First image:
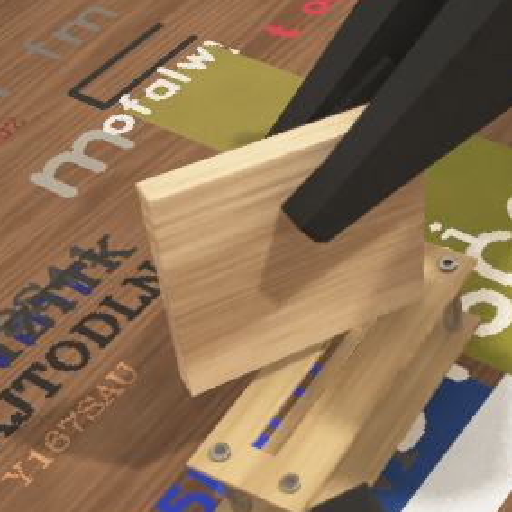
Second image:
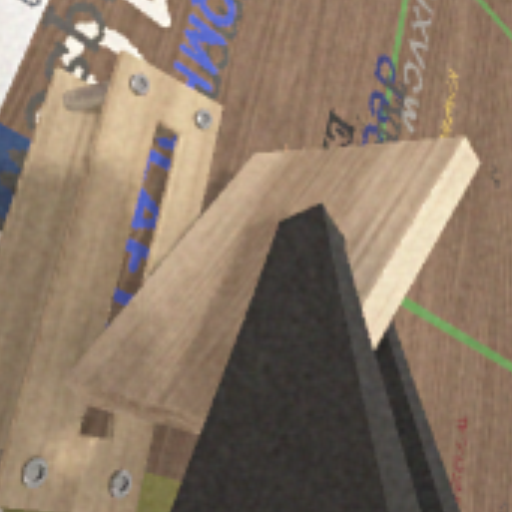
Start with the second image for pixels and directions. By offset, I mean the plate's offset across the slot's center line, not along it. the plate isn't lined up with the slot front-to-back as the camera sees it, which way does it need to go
forward, toward the camera
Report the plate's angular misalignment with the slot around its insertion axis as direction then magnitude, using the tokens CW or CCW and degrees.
CW 29
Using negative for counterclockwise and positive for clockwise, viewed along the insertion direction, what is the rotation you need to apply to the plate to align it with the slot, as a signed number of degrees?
-29°
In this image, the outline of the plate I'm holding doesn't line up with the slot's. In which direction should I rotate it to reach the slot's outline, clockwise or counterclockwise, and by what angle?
Counterclockwise, 29°.
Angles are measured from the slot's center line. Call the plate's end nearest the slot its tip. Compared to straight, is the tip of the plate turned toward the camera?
No
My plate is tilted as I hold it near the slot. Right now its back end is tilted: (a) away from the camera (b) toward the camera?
b
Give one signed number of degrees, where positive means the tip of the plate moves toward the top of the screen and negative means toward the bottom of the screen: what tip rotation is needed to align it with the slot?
-3
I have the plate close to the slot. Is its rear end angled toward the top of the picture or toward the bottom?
Bottom
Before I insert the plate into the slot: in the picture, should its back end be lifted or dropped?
Lifted
